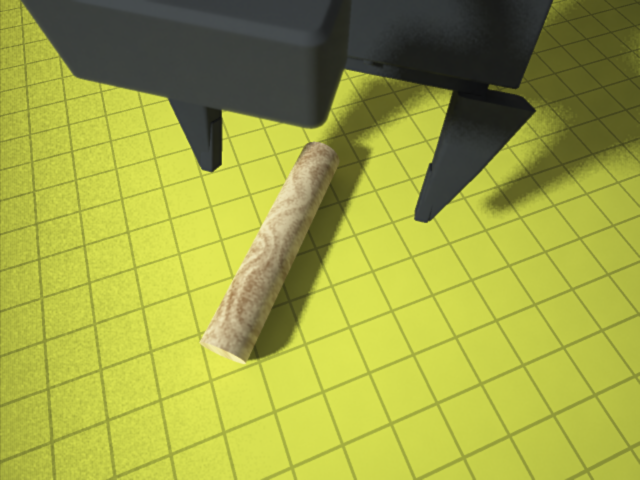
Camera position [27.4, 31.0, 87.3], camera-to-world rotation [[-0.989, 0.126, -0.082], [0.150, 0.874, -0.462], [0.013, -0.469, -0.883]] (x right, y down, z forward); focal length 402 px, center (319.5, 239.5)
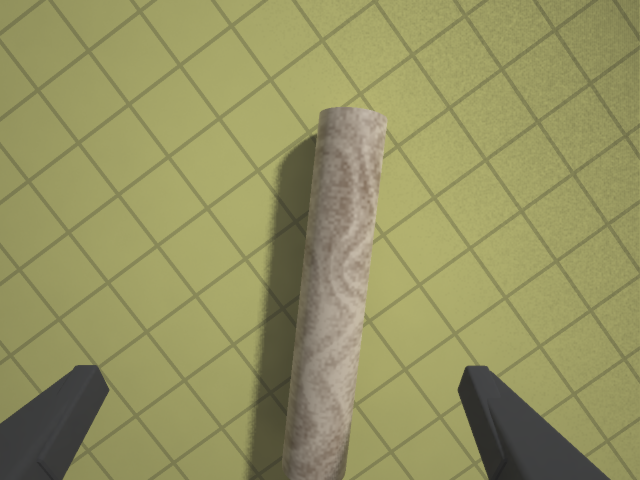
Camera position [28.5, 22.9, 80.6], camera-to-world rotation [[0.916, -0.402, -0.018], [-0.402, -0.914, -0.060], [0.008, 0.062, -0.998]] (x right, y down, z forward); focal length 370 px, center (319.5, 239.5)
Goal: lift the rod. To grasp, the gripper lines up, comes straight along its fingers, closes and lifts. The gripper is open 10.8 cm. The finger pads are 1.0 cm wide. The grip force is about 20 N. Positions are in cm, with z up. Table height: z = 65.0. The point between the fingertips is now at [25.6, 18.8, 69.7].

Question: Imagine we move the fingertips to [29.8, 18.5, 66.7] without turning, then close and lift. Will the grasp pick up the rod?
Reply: Yes

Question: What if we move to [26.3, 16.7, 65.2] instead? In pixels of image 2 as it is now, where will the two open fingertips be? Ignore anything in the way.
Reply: [200, 369] and [453, 370]

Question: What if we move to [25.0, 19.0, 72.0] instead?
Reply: [21, 422] and [470, 422]

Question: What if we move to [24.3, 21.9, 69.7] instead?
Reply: [19, 302] and [380, 303]

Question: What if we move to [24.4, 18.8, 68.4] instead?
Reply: [91, 376] and [411, 376]
